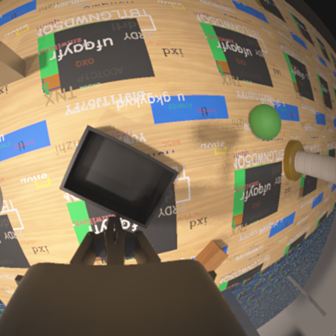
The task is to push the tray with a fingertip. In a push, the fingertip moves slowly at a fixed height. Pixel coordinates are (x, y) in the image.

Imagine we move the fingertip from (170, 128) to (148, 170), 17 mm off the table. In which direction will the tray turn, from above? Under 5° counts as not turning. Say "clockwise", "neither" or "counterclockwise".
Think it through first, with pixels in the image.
In the image, it goes mostly down.
The center of mass is at (118, 176).
The push's line passes right of the center of mass.
Pushing down, right of the center of mass, turns it clockwise.
Answer: clockwise
